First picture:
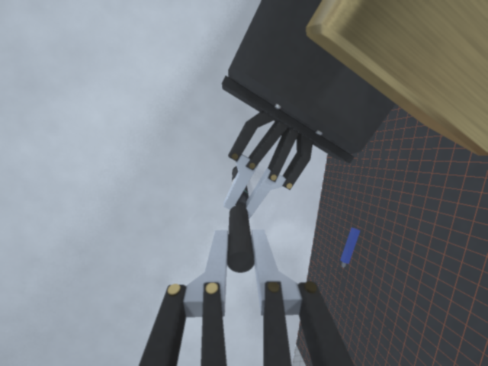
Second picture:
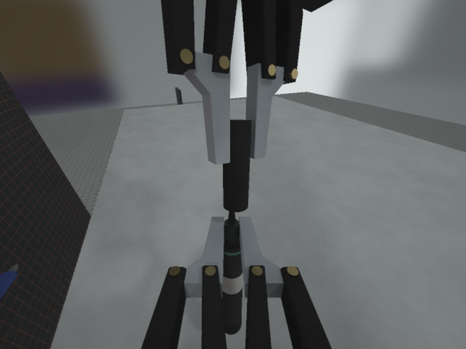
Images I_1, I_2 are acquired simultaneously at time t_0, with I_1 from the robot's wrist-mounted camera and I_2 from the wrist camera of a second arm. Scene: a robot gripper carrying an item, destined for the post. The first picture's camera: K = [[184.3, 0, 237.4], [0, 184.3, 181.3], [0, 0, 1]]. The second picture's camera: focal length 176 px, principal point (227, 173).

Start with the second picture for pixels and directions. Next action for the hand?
Shift the item 2 mm left. Then slide it straight on.
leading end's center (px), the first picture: (238, 213)
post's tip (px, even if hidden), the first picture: (241, 212)
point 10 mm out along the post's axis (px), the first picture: (241, 219)
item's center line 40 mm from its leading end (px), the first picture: (240, 250)
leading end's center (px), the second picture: (235, 206)
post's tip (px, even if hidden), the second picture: (231, 209)
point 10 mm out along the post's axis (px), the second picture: (232, 193)
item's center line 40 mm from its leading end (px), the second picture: (236, 137)
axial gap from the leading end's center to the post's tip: 2 mm
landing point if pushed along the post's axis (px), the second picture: (235, 209)
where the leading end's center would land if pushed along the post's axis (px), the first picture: (238, 211)
